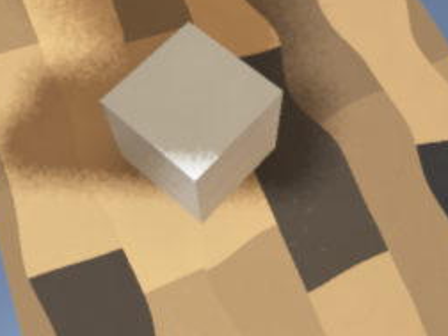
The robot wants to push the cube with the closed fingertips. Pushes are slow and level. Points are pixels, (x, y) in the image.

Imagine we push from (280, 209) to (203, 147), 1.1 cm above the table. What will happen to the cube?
It slides along with almost no turn.

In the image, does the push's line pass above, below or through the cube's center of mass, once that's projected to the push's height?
Through it

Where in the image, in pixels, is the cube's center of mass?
(195, 126)
